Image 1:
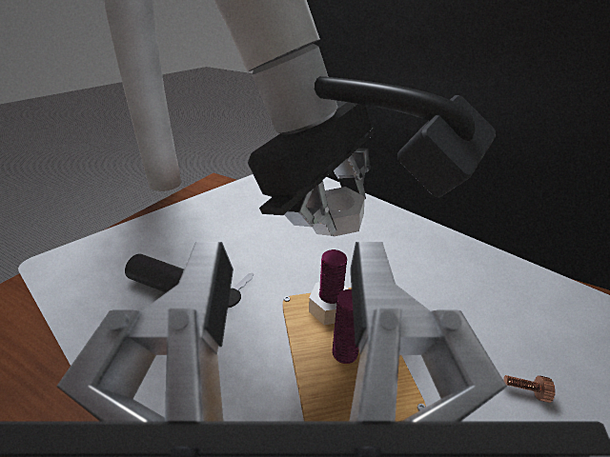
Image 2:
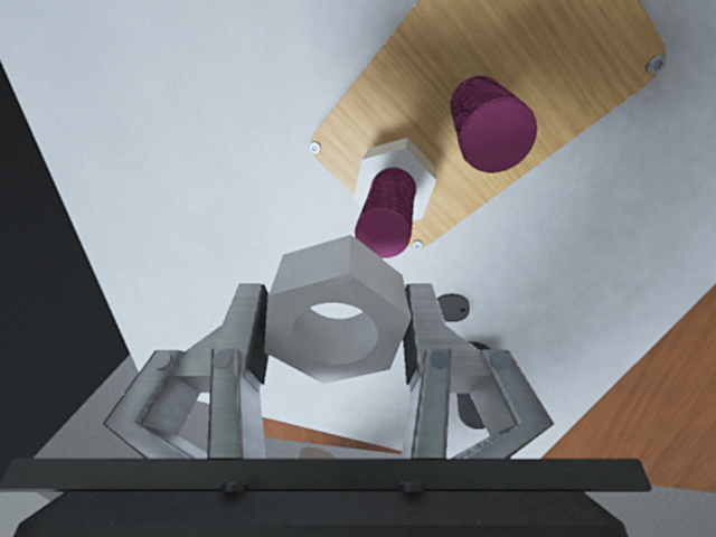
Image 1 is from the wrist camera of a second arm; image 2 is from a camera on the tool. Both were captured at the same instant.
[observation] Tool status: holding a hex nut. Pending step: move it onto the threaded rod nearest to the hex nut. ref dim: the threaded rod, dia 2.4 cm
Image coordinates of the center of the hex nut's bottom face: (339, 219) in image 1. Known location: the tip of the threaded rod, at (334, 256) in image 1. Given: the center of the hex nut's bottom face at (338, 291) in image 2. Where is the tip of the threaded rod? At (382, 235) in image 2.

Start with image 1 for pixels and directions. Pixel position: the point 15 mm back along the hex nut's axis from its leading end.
(339, 206)
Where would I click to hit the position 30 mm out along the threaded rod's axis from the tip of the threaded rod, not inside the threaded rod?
(336, 229)
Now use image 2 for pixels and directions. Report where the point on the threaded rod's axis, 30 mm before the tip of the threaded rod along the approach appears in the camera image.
(371, 280)
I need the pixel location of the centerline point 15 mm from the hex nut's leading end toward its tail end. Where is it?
(335, 322)
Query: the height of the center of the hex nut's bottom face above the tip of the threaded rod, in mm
33.1
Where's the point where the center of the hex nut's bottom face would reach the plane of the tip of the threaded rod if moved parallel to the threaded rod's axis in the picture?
(356, 241)
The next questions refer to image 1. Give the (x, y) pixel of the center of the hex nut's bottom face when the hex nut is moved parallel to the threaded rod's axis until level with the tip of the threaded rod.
(337, 249)
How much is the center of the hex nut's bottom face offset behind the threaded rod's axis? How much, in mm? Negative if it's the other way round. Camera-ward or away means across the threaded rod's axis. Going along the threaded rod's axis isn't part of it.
11.2
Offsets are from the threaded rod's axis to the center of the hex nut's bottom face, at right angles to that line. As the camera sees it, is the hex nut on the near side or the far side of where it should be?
the far side
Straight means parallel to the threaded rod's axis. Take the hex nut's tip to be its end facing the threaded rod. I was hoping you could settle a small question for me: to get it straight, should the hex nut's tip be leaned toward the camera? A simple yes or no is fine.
Yes
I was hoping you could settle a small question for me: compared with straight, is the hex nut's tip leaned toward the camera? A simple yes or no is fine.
No
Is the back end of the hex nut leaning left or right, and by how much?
Left, 3.9°
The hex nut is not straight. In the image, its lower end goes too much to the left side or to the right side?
right
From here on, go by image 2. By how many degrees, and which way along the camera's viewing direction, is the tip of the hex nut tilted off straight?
3.5° away from the camera
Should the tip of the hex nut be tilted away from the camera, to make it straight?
No
